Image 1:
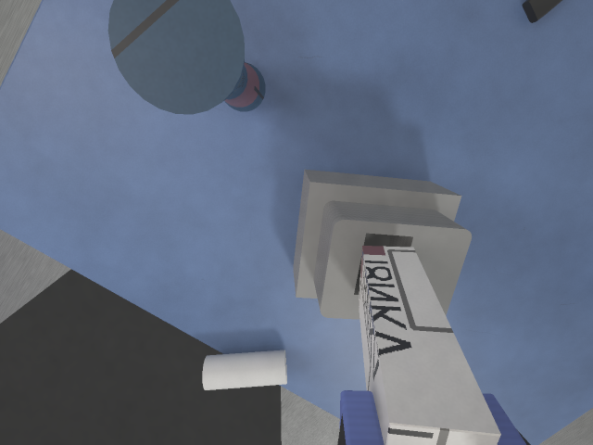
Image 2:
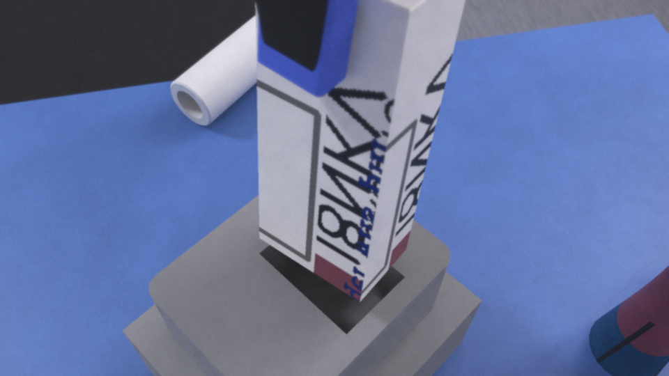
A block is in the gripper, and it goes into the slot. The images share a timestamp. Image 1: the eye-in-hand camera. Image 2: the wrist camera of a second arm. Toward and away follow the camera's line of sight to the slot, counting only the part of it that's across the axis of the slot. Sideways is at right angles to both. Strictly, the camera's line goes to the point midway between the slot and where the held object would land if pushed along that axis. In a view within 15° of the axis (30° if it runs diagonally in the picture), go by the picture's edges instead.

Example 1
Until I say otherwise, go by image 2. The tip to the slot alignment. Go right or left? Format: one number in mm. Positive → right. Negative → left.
-0.3

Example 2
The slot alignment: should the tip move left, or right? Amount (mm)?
Left, 0.3 mm

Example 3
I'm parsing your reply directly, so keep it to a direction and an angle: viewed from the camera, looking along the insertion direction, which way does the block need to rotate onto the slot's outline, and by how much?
clockwise 8°

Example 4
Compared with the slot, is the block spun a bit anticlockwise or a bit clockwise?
anticlockwise

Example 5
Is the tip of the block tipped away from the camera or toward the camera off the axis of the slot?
Toward

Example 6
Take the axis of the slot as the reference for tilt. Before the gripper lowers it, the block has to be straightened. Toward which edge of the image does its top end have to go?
Left

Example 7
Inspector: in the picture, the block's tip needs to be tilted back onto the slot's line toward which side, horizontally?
Right

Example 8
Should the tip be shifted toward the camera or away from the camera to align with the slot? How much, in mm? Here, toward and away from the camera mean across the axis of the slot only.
Toward, 2.1 mm

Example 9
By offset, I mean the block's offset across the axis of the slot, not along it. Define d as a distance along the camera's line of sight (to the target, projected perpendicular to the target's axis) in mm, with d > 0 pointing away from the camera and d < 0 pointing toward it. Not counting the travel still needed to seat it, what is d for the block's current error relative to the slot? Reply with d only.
2.1
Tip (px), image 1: (384, 276)
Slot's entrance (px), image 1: (382, 266)
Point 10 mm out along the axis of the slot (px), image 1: (389, 276)
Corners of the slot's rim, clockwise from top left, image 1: (366, 233), (413, 236), (397, 297), (353, 294)
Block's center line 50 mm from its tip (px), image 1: (405, 363)
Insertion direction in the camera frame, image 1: [-0.06, -0.35, 0.94]
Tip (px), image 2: (333, 244)
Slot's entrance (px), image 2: (331, 265)
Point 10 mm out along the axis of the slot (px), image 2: (331, 247)
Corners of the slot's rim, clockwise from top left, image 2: (259, 253), (318, 204), (405, 277), (346, 334)
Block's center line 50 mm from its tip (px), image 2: (349, 96)
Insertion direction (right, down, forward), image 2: [-0.01, 0.57, 0.82]
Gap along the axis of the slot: 8.2 mm
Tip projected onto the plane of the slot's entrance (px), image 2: (332, 258)
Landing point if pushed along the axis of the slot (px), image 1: (378, 268)
